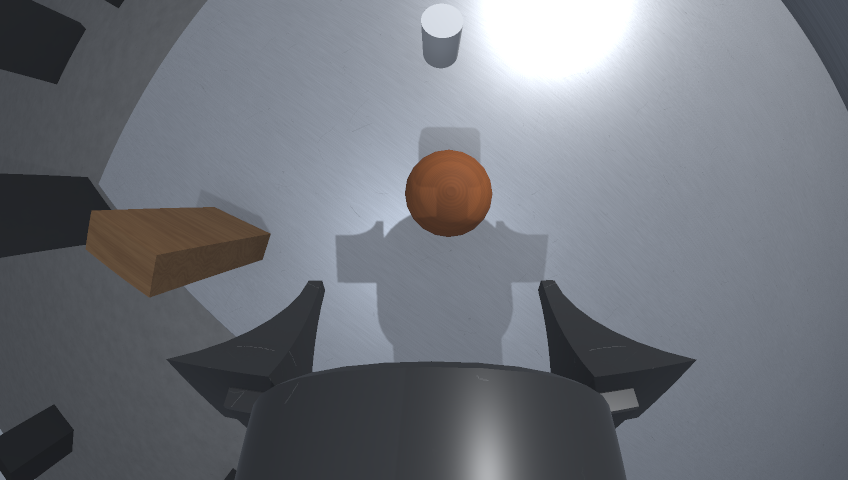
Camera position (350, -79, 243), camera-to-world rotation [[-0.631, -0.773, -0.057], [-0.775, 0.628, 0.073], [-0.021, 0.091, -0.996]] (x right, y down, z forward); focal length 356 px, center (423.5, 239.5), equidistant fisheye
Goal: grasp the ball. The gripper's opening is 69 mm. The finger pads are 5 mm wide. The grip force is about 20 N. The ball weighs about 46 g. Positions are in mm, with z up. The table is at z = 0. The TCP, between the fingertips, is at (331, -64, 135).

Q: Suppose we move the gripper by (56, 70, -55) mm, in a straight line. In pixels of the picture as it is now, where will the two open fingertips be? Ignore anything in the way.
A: (201, 258) and (317, 260)

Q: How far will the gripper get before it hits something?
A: About 84 mm

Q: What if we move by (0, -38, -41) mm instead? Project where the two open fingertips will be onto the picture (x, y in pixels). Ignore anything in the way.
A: (420, 208) and (576, 209)

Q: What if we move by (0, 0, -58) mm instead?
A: (359, 259) and (503, 258)

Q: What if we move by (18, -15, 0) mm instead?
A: (323, 211) and (544, 211)

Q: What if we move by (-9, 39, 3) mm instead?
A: (263, 371) and (462, 381)
